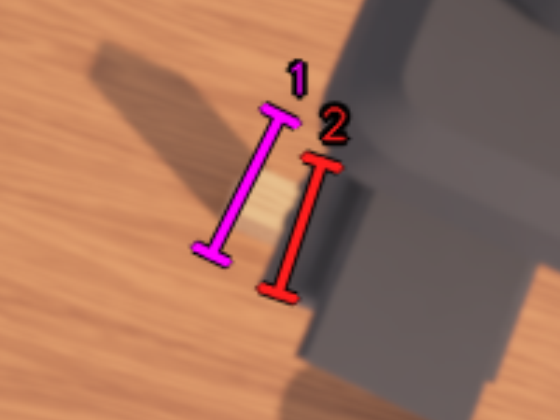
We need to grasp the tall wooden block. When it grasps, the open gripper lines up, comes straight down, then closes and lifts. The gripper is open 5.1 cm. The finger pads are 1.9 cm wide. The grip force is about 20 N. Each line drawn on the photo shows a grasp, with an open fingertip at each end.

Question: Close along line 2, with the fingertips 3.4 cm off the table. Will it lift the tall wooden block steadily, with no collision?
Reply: Yes
